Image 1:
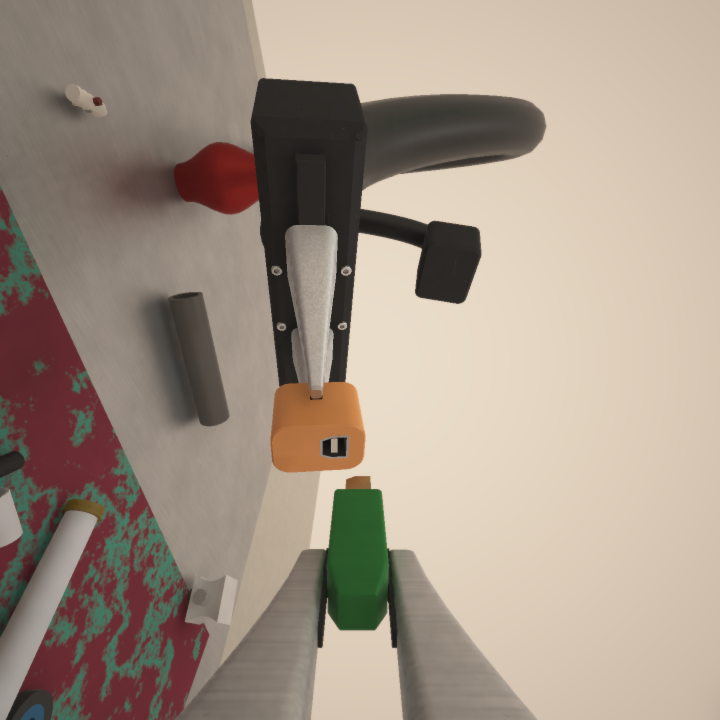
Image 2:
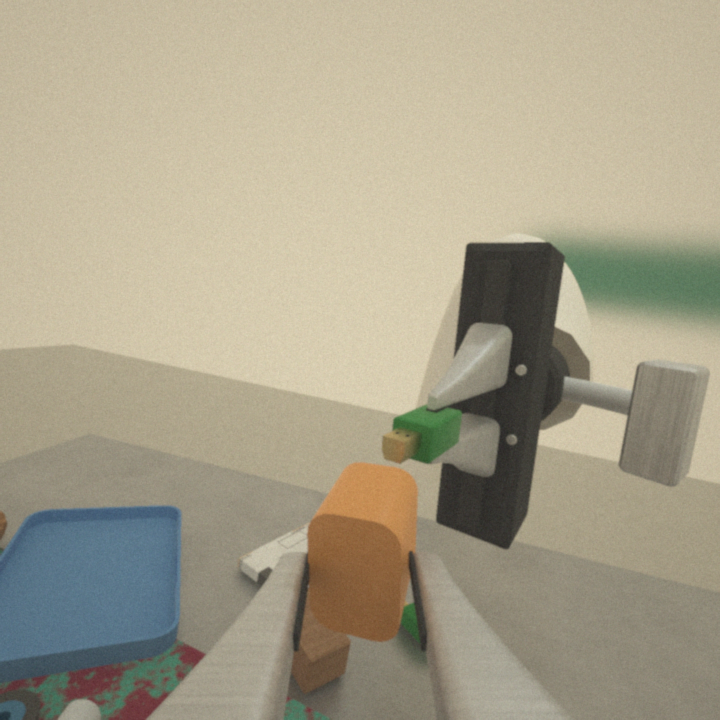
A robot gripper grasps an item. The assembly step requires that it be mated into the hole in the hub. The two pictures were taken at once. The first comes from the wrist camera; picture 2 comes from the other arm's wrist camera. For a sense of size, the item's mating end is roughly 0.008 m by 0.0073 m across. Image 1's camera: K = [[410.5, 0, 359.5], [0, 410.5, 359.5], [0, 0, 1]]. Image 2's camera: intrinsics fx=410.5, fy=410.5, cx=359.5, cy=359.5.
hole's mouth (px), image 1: [334, 447]
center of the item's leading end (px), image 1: [358, 487]
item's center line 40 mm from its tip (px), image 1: [357, 594]
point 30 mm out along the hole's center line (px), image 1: [341, 526]
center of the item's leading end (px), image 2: [392, 450]
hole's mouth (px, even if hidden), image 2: [382, 498]
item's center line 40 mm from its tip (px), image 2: [443, 422]
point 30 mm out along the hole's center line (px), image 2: [402, 449]
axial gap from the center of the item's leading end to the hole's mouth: 16.6 mm
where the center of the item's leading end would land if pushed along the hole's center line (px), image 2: [380, 478]
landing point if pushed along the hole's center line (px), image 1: [352, 447]
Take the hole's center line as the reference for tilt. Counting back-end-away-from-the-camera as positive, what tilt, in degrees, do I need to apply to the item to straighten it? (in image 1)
18 degrees
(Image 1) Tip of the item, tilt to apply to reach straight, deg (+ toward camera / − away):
18°
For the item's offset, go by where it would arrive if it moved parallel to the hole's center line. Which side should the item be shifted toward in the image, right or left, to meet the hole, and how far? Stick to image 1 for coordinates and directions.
Left, 6.0 mm
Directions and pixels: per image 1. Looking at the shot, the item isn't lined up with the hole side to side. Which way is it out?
Right
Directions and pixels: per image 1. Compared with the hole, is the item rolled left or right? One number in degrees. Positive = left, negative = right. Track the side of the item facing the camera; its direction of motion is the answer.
1
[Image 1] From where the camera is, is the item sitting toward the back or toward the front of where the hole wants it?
back
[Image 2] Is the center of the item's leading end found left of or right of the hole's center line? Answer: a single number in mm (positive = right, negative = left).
-2.6
